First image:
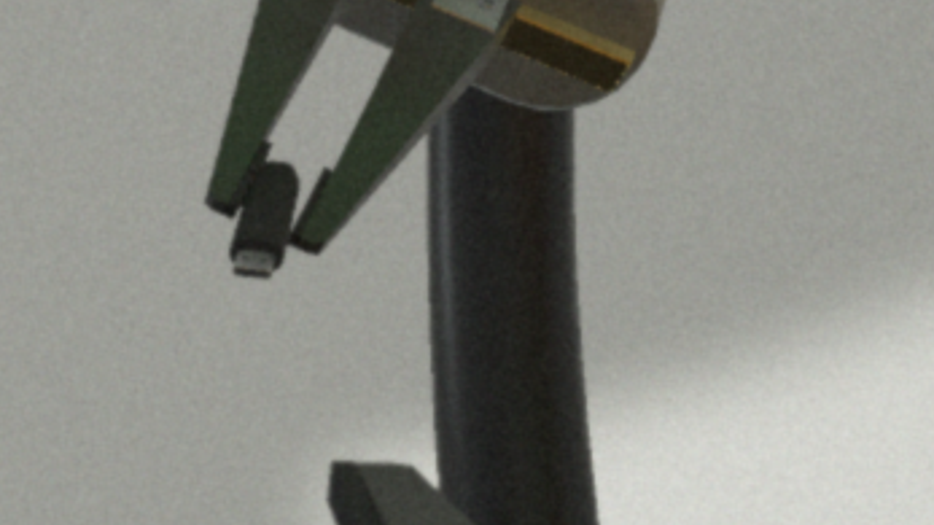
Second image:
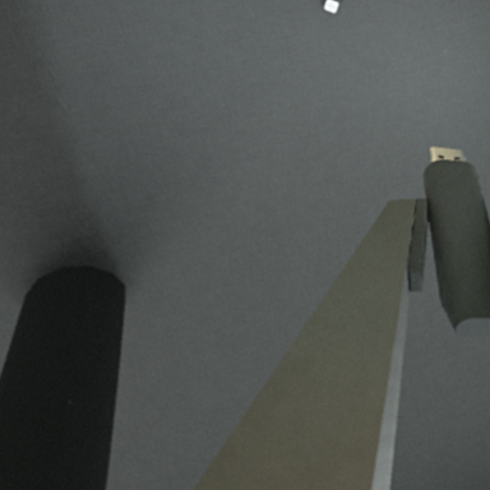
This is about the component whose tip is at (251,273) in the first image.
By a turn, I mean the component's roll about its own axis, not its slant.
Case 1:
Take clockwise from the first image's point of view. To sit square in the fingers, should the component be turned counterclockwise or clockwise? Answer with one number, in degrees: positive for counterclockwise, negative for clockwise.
-16
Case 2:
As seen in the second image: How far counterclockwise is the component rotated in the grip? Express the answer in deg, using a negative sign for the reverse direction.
-16
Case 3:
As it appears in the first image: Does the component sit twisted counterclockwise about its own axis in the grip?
Yes
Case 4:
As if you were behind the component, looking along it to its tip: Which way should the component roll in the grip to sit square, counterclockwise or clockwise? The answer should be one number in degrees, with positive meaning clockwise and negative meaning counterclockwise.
-16
